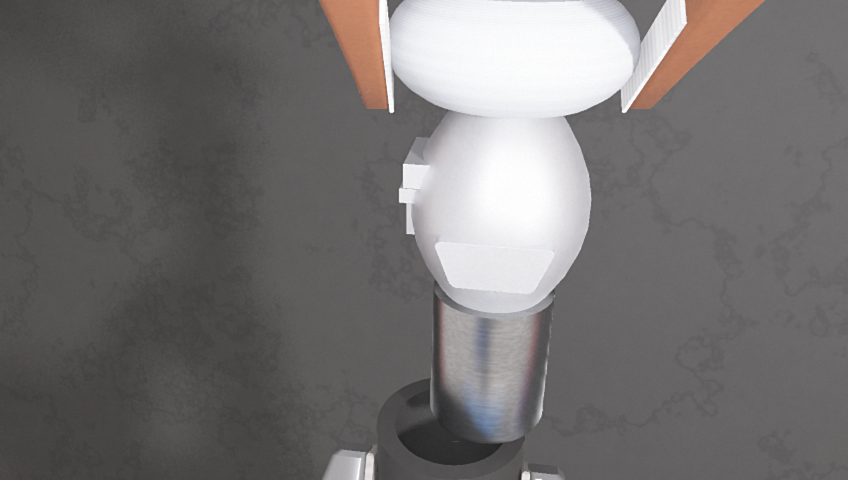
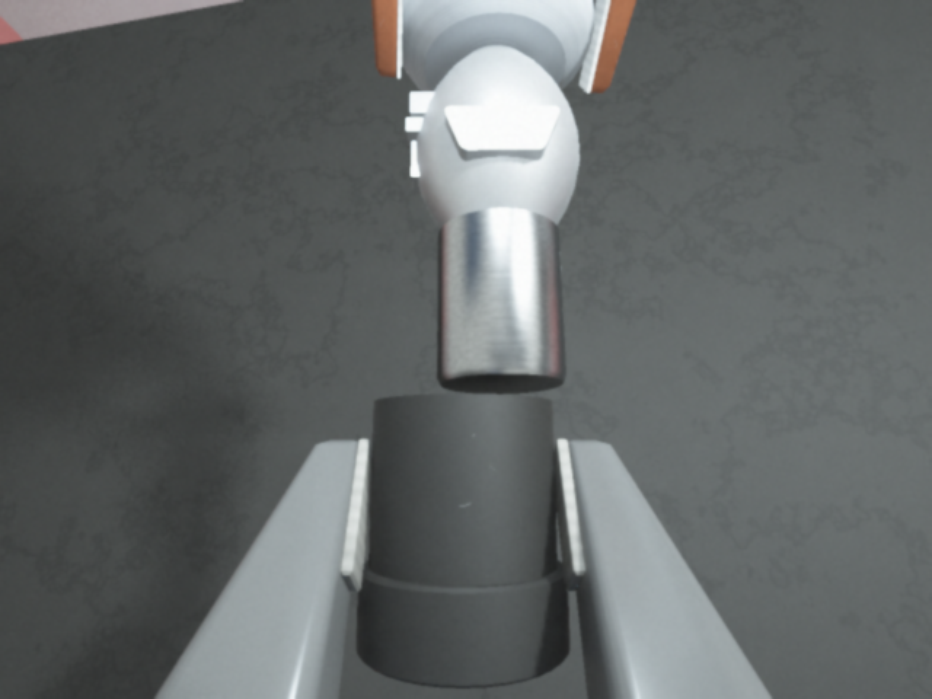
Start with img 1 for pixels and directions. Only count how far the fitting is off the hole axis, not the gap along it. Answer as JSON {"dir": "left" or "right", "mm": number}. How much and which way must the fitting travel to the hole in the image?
{"dir": "left", "mm": 6.7}
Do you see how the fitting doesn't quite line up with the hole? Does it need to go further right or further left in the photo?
It needs to go further left.
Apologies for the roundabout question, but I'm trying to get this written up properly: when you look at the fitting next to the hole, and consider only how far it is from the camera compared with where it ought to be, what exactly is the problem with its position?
It's too far from the camera
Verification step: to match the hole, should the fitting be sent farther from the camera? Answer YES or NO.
NO
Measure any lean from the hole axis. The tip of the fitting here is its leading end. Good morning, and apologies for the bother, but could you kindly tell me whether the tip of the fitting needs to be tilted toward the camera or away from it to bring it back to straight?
Away
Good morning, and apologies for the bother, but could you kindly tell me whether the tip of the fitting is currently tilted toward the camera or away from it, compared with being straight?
Toward
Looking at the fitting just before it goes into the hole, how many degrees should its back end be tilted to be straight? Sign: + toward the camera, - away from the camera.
+3°
